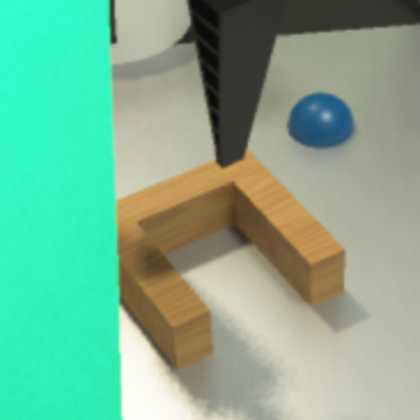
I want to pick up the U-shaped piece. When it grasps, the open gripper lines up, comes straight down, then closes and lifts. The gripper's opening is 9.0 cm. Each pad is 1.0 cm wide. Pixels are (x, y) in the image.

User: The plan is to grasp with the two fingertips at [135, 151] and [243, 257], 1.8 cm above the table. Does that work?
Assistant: Yes
